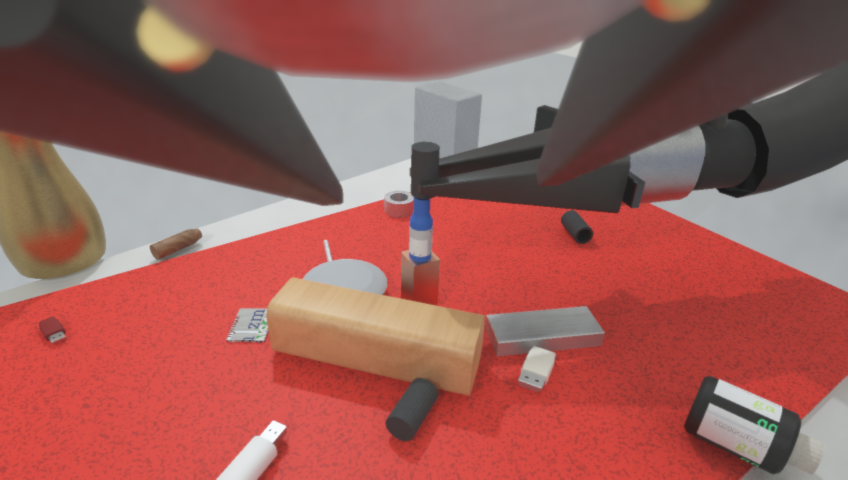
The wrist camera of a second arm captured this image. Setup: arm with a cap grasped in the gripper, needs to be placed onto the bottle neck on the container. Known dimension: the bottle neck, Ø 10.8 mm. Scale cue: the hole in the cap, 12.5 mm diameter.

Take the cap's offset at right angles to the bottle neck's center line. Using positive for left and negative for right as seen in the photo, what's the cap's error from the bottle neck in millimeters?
-1.2 mm
